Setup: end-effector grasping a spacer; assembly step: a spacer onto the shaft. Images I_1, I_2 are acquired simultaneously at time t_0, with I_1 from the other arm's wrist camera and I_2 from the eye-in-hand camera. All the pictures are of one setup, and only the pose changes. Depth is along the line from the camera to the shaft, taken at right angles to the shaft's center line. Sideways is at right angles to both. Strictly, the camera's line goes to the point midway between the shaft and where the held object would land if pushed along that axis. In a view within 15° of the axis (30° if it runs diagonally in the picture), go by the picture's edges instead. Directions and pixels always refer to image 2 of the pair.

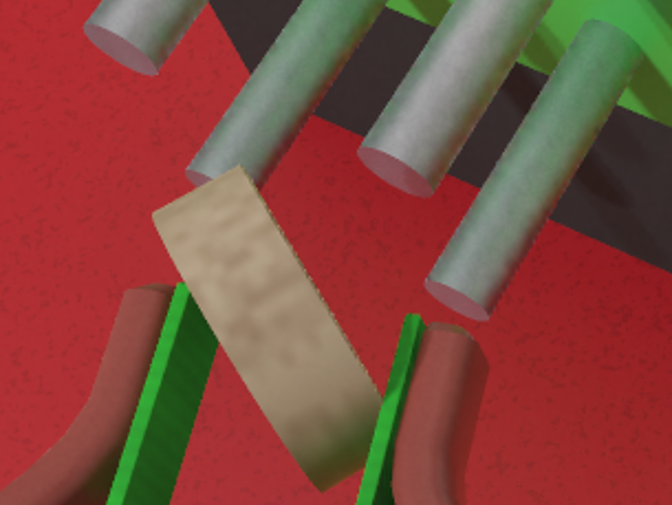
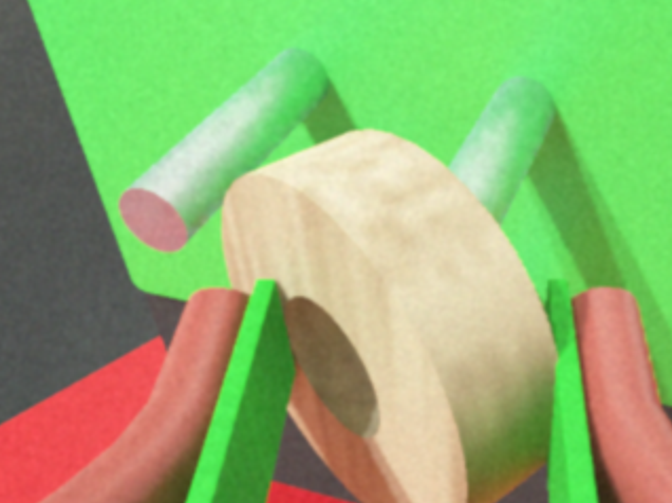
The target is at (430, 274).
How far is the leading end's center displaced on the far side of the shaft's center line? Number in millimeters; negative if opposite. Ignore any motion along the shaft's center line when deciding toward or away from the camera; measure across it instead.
-19.2

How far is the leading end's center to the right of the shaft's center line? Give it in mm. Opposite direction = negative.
1.9

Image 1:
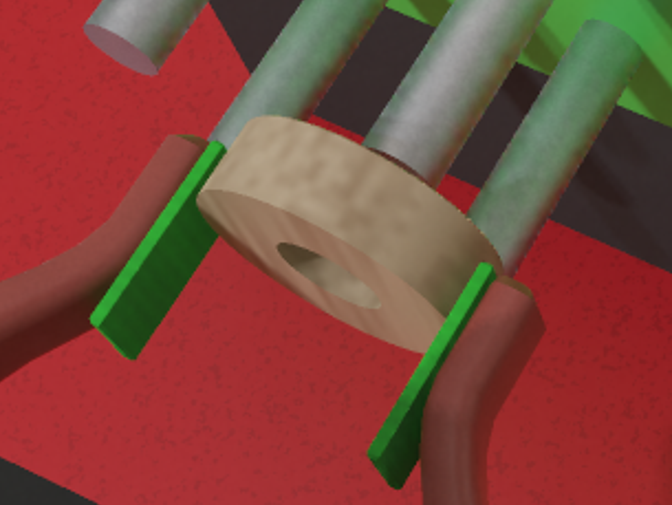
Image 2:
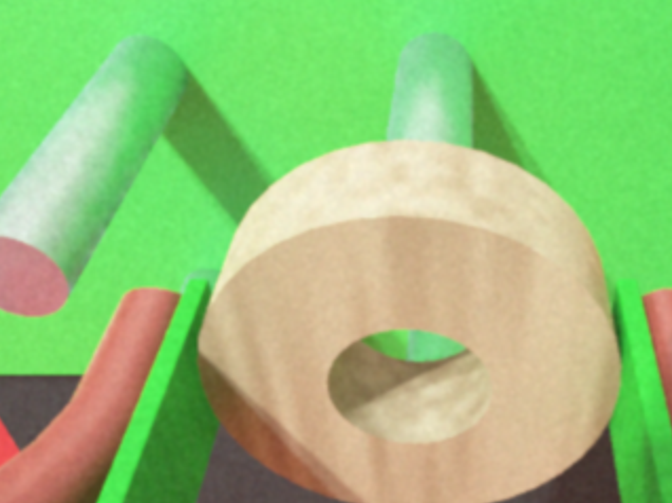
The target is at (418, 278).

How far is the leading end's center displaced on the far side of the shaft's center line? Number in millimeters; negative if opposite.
0.0

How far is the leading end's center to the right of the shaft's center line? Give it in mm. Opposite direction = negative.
0.0

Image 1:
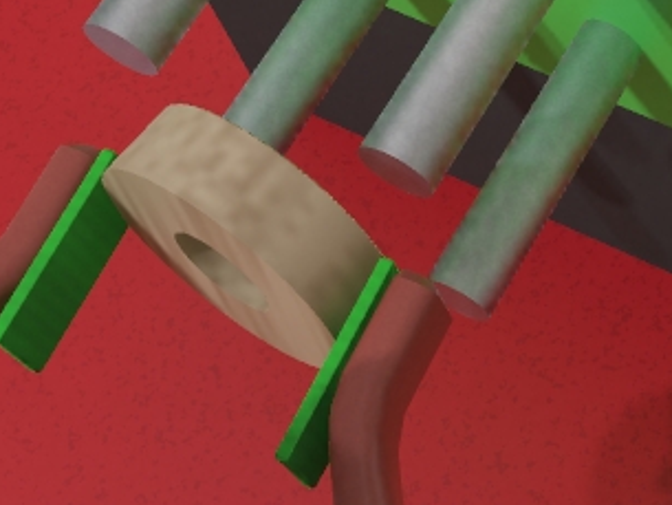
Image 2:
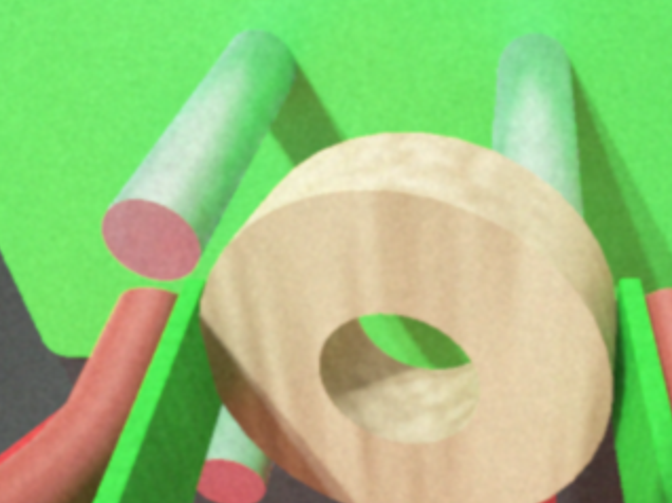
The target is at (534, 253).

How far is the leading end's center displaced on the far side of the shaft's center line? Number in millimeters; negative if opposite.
0.8

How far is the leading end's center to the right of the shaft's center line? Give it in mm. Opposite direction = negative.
-13.1

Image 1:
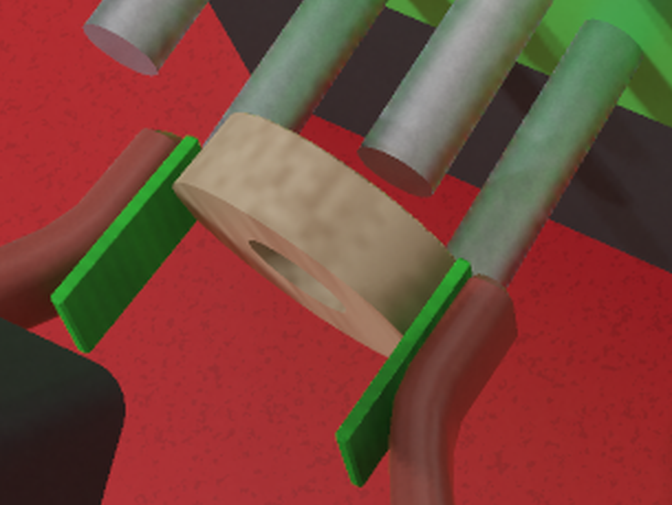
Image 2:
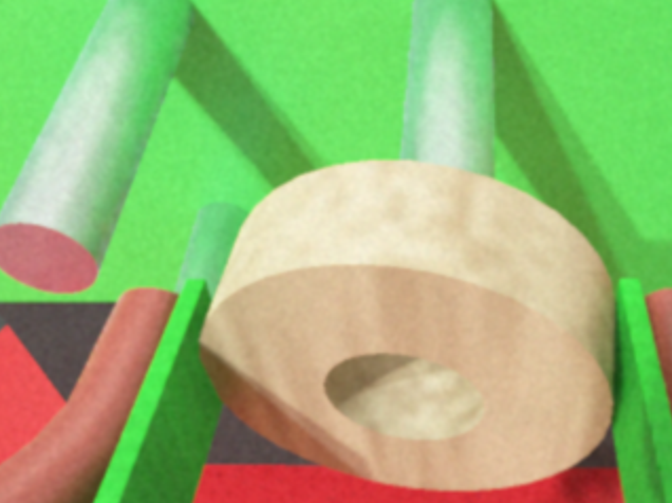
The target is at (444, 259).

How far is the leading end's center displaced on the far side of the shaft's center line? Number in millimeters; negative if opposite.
-0.9

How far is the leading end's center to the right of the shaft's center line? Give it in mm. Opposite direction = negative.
-2.5

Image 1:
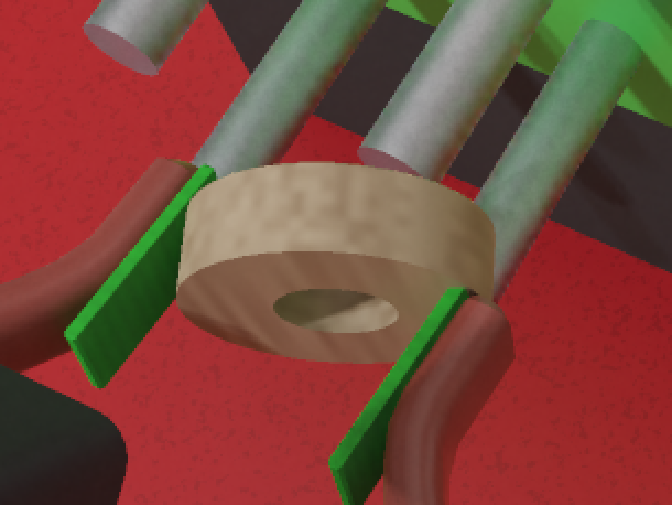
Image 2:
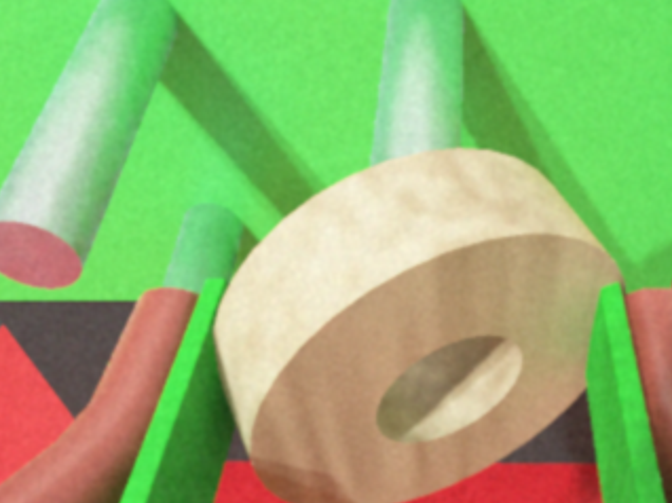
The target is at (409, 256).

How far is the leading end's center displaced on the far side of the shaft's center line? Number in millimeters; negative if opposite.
-4.8

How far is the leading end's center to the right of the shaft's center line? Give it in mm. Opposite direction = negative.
-0.6
